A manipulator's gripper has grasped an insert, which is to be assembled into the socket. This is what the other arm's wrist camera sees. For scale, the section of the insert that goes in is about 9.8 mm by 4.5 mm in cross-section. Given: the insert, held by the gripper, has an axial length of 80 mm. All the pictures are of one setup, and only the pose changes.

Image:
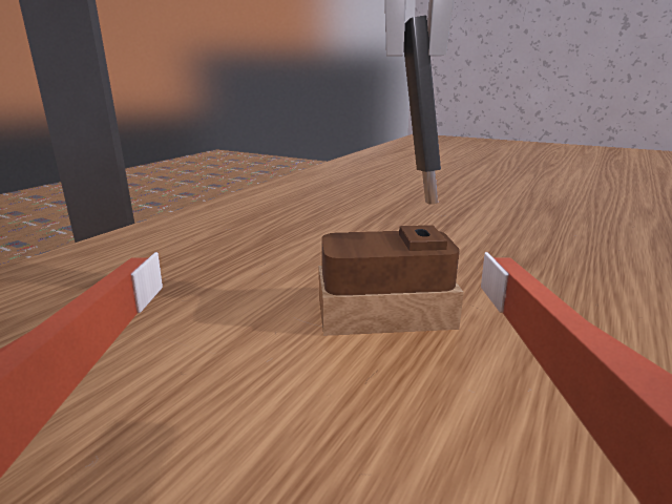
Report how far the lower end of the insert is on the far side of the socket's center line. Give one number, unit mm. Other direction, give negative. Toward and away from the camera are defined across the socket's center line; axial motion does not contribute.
3.4

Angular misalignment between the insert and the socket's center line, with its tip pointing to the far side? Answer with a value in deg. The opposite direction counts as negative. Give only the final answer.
-5

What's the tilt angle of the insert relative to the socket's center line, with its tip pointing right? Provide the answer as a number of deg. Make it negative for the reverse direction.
10

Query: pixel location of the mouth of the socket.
(422, 232)

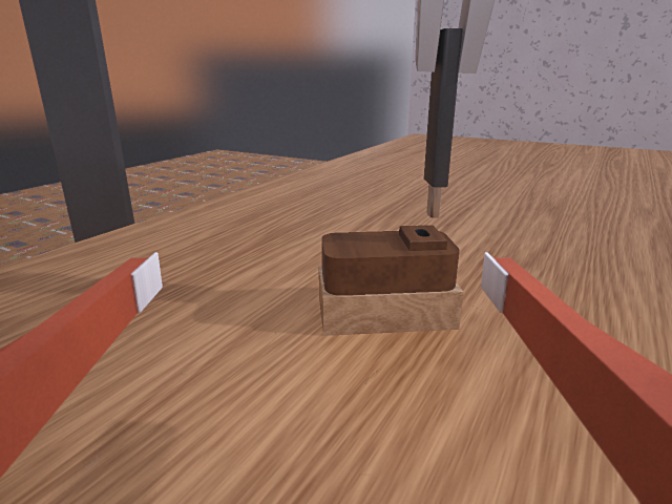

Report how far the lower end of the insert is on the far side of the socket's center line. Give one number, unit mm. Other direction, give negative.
1.4

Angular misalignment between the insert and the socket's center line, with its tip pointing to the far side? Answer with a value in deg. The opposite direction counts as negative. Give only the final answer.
0

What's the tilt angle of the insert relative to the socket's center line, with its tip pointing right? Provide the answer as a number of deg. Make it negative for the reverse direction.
0

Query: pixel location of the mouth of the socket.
(422, 232)
